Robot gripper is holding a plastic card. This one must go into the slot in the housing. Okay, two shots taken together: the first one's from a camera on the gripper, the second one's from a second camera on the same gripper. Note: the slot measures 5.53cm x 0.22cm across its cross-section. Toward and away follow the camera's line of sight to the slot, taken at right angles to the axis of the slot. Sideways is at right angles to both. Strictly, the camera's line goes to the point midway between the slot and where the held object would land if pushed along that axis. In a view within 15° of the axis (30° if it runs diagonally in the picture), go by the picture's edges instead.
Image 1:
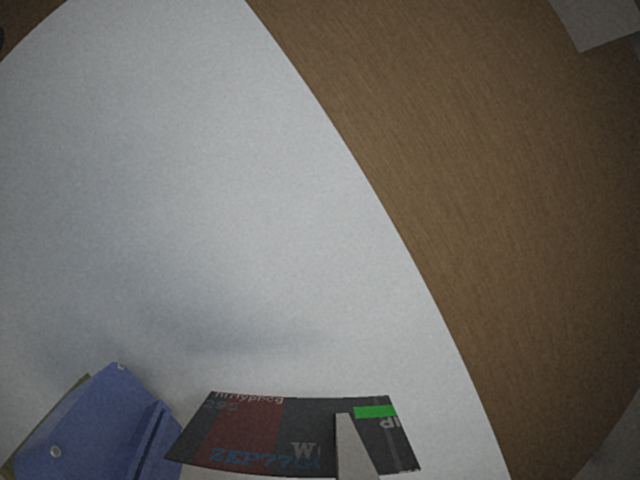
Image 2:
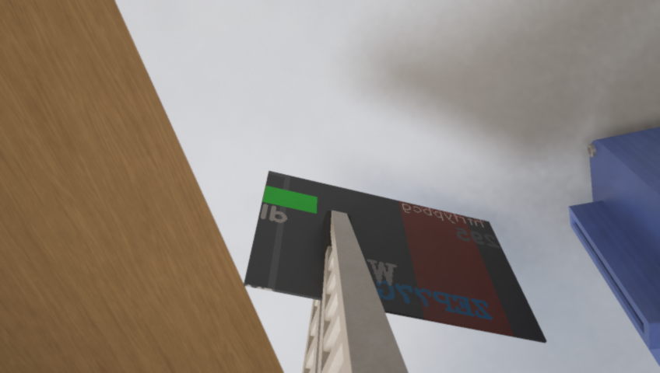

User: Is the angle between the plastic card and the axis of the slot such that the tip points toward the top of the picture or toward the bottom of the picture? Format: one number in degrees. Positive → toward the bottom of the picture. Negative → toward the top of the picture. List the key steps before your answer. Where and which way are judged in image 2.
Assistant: Tip at [513, 273]
50 mm back along its center line: [370, 242]
If it were straight, that would be at [368, 292]
The difference has a component of 45.2 px toward the top of the picture
At about 3.0 px/mm, that's 45.2 / 3.0 = 15.1 mm
Its rear end leans asin(15.1 / 50) = 18° that way, so its tip points toward the bottom of the picture
Final answer: +18
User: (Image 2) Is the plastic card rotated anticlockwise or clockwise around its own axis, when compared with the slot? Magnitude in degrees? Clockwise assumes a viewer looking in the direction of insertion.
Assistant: 9° clockwise
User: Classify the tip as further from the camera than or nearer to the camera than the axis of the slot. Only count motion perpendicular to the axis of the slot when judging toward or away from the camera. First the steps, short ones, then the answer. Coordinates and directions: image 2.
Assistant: Image 2: tip at [513, 273], slot at [601, 264]
Image 1: tip at [190, 420], slot at [150, 442]
Let g be the gap along the axis, d the offset away from image 2's camera, and s the offset downward in image 2
s ≈ -1.0 mm
In image 2 it looks 25.4 mm out along the axis: 0.97 g + 0.23 d = 25.4
In image 1 it looks -0.8 mm across the axis (down is positive): -0.91 d - 0.42 s = -0.8
Solving: g = 25.9 mm, d = 1.3 mm
Final answer: further
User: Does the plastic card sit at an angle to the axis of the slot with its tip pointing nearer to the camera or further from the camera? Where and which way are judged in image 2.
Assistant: further
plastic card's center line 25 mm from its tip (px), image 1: [248, 427]
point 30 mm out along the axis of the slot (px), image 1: [197, 418]
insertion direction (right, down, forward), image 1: [-0.82, 0.56, -0.11]
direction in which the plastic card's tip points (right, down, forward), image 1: [-1.00, 0.00, 0.00]
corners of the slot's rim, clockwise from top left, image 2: [572, 218], [642, 323], [642, 330], [572, 223]
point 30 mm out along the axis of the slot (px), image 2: [501, 277]
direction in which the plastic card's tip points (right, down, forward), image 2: [0.96, 0.22, 0.15]
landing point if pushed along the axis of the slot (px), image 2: [599, 261]
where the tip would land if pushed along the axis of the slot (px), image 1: [151, 439]
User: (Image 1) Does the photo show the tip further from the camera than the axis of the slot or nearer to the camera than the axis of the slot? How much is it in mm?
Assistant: 1.4 mm further
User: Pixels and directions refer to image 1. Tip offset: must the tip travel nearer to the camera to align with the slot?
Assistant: yes
